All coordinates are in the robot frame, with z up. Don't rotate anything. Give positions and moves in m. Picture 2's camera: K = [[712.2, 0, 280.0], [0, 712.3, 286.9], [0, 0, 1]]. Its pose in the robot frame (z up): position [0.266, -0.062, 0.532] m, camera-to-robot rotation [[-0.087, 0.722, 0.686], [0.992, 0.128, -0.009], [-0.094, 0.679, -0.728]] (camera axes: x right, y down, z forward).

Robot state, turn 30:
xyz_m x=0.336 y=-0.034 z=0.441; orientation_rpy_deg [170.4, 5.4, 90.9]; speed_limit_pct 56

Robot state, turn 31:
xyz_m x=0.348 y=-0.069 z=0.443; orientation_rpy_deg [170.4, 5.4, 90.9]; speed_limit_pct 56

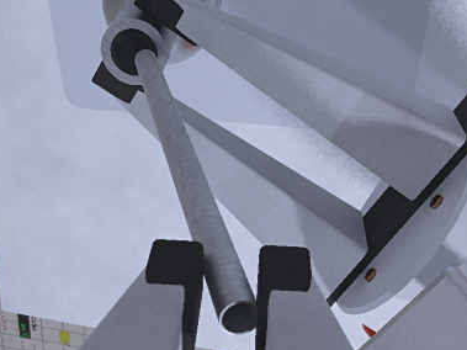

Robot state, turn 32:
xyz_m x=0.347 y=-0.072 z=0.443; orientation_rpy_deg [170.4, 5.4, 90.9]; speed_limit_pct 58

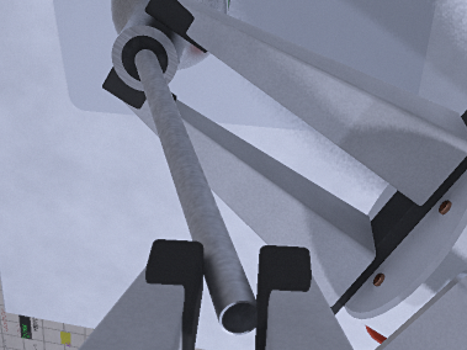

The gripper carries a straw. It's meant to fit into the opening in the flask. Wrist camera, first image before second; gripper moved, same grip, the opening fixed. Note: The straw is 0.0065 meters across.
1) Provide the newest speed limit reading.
58%

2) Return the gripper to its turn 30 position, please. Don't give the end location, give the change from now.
x=-0.011 y=0.038 z=-0.002
